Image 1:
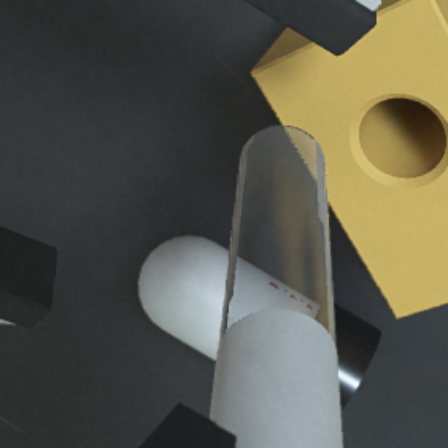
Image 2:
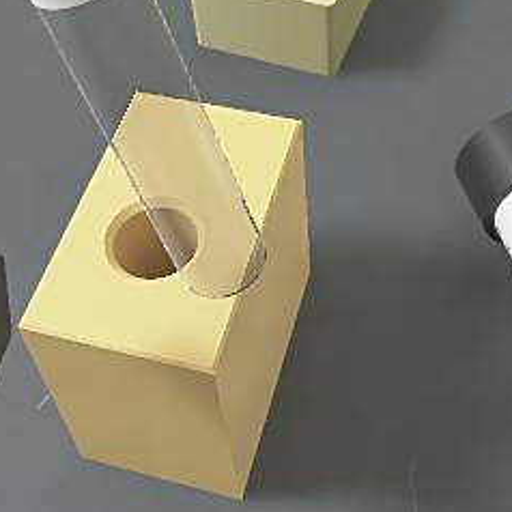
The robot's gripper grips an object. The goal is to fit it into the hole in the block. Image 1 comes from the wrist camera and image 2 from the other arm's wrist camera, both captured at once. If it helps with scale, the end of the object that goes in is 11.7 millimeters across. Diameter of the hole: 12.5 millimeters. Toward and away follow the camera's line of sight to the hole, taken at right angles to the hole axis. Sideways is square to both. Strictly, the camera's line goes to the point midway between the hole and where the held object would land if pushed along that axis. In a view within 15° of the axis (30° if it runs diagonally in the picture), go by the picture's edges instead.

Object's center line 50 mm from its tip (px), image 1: [276, 380]
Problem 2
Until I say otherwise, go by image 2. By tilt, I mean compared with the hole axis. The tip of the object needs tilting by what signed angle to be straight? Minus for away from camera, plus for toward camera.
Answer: -13°
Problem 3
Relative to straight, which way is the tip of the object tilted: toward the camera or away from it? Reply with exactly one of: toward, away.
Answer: toward
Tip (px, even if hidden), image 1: [282, 162]
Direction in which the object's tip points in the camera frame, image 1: [0.00, -0.47, 0.88]
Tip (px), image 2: [226, 266]
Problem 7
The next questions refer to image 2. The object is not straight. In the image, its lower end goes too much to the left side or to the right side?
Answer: right
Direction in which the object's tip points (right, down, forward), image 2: [0.29, 0.75, 0.59]
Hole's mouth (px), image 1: [400, 142]
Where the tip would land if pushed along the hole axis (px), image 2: [231, 294]
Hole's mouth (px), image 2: [154, 238]
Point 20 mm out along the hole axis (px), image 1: [368, 213]
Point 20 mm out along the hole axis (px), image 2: [131, 150]
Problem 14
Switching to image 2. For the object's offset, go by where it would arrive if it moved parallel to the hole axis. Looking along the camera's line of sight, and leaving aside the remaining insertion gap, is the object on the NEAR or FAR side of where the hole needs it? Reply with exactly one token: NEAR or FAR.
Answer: NEAR
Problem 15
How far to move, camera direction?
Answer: 12.1 mm away from the camera.
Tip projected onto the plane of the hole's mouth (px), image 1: [297, 139]
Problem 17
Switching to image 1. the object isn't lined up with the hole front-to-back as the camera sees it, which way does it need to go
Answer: forward, toward the camera
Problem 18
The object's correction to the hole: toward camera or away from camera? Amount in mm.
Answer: Toward camera, 7.6 mm.
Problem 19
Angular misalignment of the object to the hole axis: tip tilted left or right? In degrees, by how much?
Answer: Left, 13°
